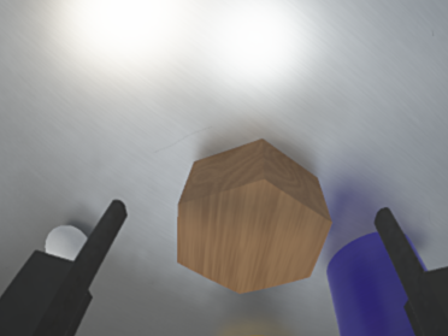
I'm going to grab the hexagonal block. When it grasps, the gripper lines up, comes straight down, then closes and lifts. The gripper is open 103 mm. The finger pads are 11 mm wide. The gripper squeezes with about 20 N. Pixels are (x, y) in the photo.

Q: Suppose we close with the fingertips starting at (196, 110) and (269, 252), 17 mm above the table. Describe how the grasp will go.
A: A finger hits the hexagonal block on the way in.
